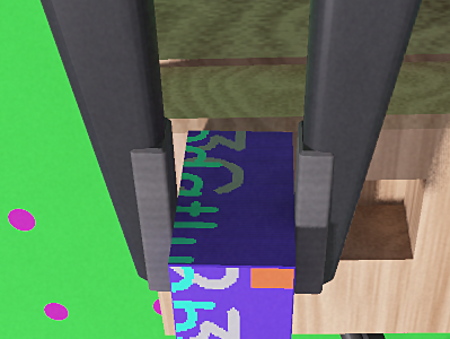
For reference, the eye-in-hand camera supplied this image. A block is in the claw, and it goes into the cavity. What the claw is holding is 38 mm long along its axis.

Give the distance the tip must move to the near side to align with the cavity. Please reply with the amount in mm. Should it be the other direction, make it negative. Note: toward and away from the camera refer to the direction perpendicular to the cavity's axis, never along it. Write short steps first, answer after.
Tip at (240, 176), cavity at (371, 222)
Gap along the axis ≈ 2.9 mm
Pushed straight in, it lands at (241, 167)
Its miss has a component of 62.6 px to the near side
Scale that way ≈ 4.37 px/mm
Offset = 62.6 / 4.37 = 14.3 mm
=> -14.3
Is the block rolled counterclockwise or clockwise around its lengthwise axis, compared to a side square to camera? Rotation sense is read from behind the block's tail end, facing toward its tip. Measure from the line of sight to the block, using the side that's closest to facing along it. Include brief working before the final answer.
Across its tip, its midline runs from (191, 175) to (290, 177)
Square to the camera, that would run from (191, 172) to (290, 179)
So it's rolled about 4° counterclockwise
=> counterclockwise
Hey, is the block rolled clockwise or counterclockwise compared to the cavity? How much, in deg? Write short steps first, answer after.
Across its tip, its midline runs from (191, 175) to (290, 177)
Matched to the cavity, that would run from (191, 177) to (290, 175)
So it's rolled about 2° clockwise
=> clockwise, 2 degrees
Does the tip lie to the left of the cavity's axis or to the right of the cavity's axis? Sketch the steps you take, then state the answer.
Tip at (240, 176), cavity at (371, 222)
Gap along the axis ≈ 2.9 mm
Pushed straight in, it lands at (241, 167)
Its miss has a component of 127.2 px left
Scale that way ≈ 5.1 px/mm
Offset = 127.2 / 5.1 = 24.9 mm
=> left
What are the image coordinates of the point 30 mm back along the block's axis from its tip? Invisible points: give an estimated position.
(234, 281)
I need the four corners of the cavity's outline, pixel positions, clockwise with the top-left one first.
(325, 180), (426, 179), (413, 259), (321, 260)
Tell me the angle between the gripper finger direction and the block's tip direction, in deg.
90 degrees
